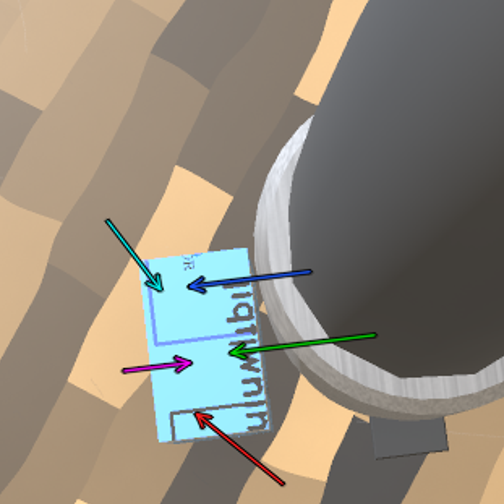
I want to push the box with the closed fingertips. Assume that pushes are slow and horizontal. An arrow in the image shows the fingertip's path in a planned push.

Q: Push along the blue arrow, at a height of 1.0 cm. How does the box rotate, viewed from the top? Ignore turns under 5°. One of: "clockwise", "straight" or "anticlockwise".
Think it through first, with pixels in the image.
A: The push goes from (310, 271) to (190, 286).
In the image, it goes mostly left.
The center of mass is at (209, 351). Projected to the push's height, it's at (214, 355).
The push's line passes above the center of mass.
Pushing left, above the center of mass, turns it counterclockwise.
Answer: anticlockwise
